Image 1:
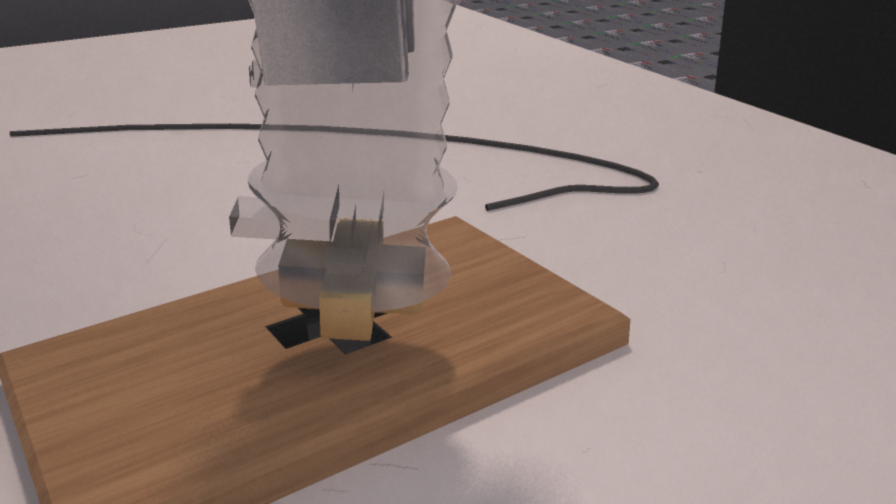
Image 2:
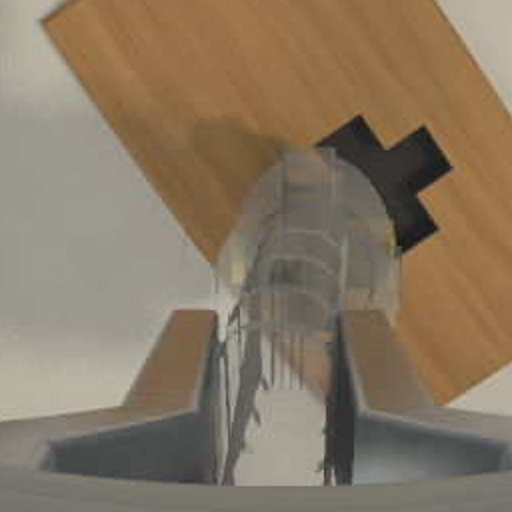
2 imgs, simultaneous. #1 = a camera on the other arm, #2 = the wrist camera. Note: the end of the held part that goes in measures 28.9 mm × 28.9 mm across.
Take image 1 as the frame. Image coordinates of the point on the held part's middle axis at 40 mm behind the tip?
(353, 123)
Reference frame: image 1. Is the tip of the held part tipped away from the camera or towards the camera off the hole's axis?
Away
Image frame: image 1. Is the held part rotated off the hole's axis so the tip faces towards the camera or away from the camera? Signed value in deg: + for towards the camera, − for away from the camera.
-8
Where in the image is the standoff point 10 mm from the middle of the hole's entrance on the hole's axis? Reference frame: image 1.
(333, 278)
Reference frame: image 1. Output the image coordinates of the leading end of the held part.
(354, 297)
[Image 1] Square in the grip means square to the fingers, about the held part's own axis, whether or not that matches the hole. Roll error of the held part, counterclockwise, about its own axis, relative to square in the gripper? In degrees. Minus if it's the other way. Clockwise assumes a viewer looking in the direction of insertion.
0
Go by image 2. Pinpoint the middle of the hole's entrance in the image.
(377, 189)
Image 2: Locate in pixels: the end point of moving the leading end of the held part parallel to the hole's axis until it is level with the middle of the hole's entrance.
(313, 220)
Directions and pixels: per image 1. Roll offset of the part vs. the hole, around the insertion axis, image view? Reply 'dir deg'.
cw 35
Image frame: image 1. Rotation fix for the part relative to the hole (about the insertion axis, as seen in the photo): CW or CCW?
CCW
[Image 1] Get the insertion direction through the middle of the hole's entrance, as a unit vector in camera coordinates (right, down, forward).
[0.03, 0.89, 0.45]
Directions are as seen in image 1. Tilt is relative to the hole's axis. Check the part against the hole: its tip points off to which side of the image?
Left
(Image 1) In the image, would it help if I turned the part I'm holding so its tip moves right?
Yes
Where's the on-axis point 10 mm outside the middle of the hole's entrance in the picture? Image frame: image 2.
(384, 202)
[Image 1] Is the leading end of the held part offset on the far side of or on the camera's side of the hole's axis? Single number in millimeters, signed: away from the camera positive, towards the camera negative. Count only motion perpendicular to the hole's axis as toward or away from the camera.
-14
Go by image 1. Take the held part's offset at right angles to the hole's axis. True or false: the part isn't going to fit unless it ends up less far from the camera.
False
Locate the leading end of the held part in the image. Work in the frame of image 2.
(316, 239)
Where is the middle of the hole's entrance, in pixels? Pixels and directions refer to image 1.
(337, 316)
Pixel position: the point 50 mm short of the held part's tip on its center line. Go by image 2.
(286, 390)
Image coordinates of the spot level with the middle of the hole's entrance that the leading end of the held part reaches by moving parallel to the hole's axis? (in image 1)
(358, 347)
